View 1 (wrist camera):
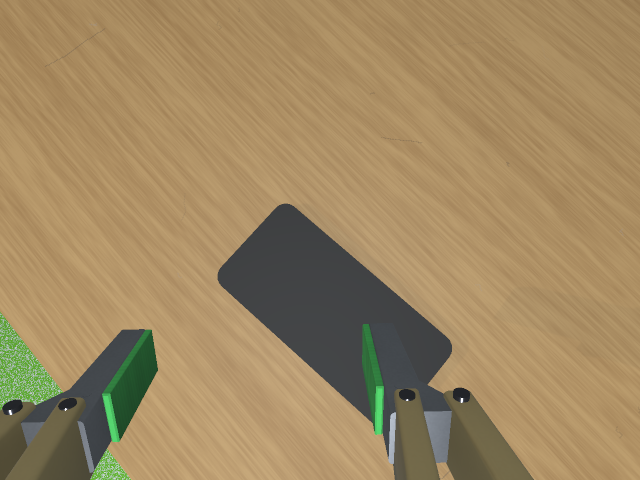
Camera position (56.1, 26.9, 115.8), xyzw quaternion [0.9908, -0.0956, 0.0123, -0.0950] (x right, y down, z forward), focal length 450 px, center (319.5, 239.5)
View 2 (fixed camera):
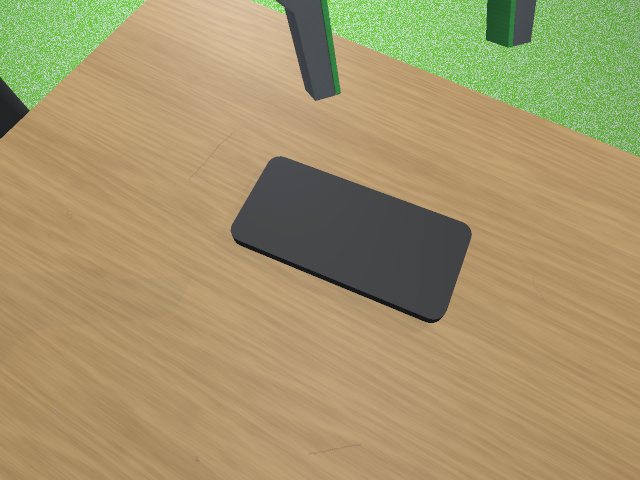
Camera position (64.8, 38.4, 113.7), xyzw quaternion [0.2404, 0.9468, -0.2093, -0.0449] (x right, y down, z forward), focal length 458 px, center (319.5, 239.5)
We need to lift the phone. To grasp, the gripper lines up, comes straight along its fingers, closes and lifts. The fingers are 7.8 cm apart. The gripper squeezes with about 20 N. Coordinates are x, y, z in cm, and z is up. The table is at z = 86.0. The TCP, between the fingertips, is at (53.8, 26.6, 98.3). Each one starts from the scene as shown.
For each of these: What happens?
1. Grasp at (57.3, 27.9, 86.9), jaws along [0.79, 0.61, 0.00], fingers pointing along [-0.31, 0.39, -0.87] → It's held firmly, and lifts cleanly.
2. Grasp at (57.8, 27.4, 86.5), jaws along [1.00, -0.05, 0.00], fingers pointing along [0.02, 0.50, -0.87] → A finger hits the phone on the way in.
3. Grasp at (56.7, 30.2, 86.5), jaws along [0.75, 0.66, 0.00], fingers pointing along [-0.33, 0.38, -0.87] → A finger hits the phone on the way in.
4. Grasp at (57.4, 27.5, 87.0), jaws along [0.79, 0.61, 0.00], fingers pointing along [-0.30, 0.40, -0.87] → It's held firmly, and lifts cleanly.
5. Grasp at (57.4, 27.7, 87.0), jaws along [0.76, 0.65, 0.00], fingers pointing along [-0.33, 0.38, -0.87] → It's held firmly, and lifts cleanly.
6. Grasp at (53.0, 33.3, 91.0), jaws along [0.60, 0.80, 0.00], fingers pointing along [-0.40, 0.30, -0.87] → The fingers miss it, and close on air.
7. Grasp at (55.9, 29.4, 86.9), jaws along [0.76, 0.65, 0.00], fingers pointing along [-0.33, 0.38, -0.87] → It's held firmly, and lifts cleanly.
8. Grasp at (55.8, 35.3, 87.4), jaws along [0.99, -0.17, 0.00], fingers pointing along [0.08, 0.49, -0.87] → The fingers miss it, and close on air.
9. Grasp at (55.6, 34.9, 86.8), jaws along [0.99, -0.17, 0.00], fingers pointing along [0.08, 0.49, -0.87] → It slips out as the fingers close.
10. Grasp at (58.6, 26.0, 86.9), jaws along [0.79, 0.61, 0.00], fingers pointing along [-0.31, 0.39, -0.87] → It's held firmly, and lifts cleanly.
